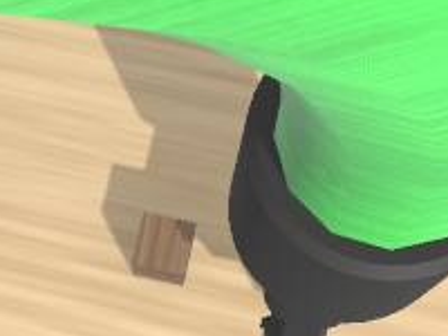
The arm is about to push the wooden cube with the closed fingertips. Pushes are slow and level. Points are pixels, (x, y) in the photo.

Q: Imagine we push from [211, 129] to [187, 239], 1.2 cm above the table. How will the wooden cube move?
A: It slides, and turns clockwise by about 20° (seen from above).
